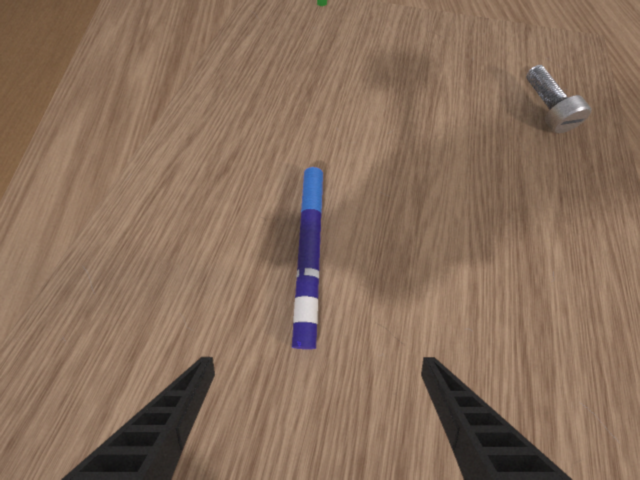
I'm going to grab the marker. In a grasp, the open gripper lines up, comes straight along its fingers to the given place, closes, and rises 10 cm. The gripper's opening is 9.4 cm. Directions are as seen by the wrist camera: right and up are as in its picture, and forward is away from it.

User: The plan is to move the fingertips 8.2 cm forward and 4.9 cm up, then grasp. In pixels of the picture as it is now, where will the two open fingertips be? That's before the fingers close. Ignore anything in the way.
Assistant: [254, 250] and [383, 250]

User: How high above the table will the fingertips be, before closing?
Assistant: 1.3 cm

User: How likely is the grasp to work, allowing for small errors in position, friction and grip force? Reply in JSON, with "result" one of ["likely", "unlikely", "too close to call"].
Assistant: {"result": "too close to call"}

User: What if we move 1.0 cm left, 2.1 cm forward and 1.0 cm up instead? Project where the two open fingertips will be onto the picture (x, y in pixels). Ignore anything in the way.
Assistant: [209, 329] and [388, 329]

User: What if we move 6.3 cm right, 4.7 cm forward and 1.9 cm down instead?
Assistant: [344, 365] and [498, 365]

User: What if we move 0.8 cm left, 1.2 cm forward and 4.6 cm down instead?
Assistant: [207, 449] and [398, 449]

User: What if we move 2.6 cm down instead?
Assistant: [214, 423] and [421, 423]

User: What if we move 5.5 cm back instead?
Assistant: [142, 451] and [490, 451]

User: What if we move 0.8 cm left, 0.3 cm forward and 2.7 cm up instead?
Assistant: [198, 305] and [401, 305]

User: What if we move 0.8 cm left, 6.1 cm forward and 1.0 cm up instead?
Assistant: [234, 311] and [378, 311]
